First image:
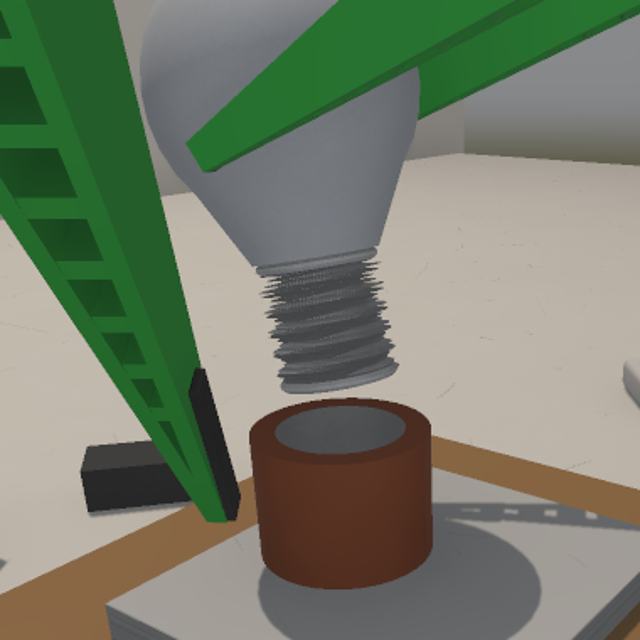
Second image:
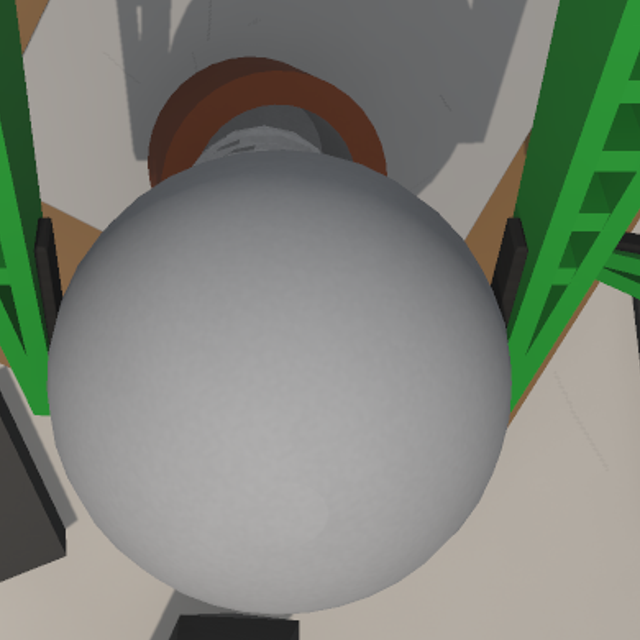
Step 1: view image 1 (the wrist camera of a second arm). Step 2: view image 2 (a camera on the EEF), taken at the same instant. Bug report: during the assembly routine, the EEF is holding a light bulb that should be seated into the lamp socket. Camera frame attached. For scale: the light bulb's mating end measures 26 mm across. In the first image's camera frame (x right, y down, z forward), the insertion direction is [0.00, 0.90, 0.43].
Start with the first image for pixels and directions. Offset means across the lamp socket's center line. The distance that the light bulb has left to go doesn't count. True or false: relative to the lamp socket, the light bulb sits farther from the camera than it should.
True
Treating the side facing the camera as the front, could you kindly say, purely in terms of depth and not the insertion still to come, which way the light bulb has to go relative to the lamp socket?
Toward the front
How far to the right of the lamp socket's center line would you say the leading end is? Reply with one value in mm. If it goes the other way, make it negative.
+1
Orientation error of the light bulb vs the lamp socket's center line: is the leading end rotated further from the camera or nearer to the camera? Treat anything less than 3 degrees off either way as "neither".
nearer
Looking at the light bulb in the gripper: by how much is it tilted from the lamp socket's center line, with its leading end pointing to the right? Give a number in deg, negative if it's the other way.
+8
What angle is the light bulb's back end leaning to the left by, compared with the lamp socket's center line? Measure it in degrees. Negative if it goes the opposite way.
+8
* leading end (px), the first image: (340, 380)
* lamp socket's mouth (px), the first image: (340, 428)
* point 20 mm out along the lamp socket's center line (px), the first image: (335, 336)
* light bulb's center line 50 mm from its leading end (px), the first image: (291, 131)
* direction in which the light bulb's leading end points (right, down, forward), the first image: [0.15, 0.95, 0.28]
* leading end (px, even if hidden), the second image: (260, 202)
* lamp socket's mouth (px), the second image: (275, 188)
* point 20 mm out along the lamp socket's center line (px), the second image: (299, 213)
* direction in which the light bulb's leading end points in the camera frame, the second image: [0.00, -0.48, 0.88]
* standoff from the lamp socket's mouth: 9 mm
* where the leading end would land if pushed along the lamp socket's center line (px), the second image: (251, 191)
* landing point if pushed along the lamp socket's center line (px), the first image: (342, 421)
